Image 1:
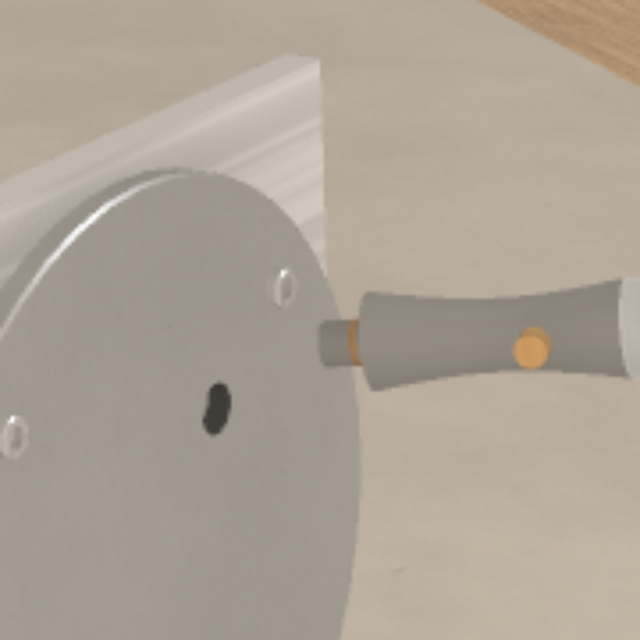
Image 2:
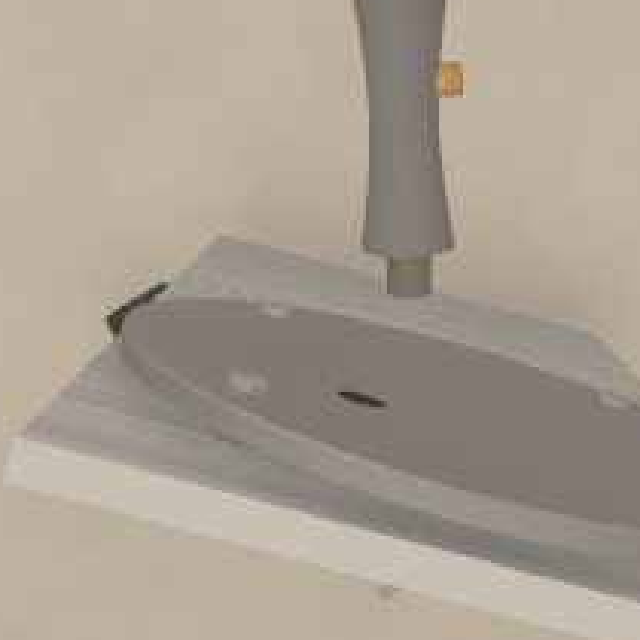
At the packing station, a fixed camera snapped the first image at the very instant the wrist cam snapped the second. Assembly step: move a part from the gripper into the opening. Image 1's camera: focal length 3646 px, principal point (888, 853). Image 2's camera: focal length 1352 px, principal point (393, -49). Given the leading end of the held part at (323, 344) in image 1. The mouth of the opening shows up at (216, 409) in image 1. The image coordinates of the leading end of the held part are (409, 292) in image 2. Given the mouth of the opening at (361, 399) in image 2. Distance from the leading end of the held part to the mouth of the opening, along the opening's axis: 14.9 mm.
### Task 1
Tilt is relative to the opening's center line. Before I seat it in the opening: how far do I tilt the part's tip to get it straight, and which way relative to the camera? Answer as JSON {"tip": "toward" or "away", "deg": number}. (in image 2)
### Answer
{"tip": "toward", "deg": 9}

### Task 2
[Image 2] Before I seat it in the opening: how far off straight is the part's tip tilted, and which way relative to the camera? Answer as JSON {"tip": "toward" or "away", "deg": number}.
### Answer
{"tip": "away", "deg": 9}

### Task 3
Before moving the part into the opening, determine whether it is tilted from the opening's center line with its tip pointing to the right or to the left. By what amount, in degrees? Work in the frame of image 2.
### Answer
Right, 16°

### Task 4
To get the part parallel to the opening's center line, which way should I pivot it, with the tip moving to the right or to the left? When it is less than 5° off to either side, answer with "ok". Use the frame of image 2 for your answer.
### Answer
Left

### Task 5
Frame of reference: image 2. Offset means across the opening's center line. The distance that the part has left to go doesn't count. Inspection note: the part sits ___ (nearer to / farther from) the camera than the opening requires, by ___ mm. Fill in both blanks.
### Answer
Nearer to, 11 mm
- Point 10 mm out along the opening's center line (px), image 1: (295, 424)
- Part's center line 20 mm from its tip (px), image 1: (504, 334)
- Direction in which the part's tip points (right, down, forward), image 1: [-0.99, 0.03, 0.12]
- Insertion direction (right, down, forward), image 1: [-0.92, -0.21, 0.32]
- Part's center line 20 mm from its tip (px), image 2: (403, 117)
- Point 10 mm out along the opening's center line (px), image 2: (382, 316)
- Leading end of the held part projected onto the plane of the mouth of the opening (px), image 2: (376, 424)
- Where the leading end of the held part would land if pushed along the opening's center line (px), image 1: (204, 321)

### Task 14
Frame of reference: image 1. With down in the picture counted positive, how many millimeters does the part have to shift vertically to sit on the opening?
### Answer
9 mm

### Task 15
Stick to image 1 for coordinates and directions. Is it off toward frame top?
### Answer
Yes

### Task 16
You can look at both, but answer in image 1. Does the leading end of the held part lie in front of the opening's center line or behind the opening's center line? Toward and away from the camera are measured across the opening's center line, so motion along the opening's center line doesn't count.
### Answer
In front

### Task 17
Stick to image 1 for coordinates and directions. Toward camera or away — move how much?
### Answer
6 mm away from the camera.
